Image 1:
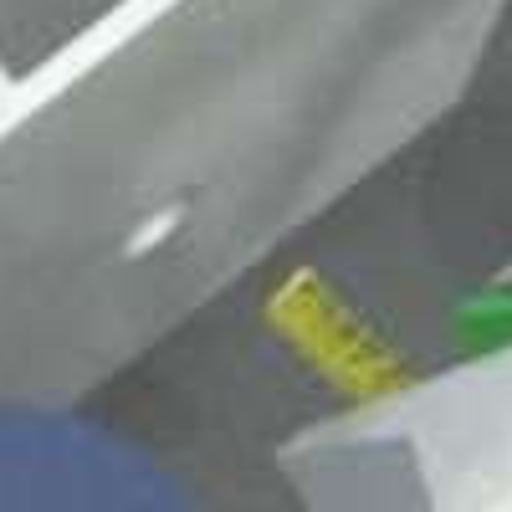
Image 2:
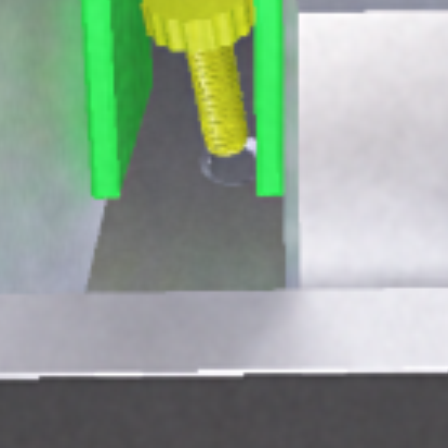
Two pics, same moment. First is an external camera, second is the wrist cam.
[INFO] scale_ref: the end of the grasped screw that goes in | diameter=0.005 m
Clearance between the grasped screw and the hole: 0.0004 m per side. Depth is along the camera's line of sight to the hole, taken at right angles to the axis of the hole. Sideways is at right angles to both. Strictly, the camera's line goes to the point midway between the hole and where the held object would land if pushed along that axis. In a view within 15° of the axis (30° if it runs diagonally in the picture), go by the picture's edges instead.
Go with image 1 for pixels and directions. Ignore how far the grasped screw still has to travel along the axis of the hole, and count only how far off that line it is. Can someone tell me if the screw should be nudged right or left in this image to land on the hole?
It should be nudged left.
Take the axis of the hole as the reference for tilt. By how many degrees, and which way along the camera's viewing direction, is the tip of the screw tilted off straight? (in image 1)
9° toward the camera
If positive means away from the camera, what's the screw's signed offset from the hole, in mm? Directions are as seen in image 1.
-5 mm
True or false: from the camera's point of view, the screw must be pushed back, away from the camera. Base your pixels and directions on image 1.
True
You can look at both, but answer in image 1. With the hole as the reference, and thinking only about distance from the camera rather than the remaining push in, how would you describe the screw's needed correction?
Further from the camera
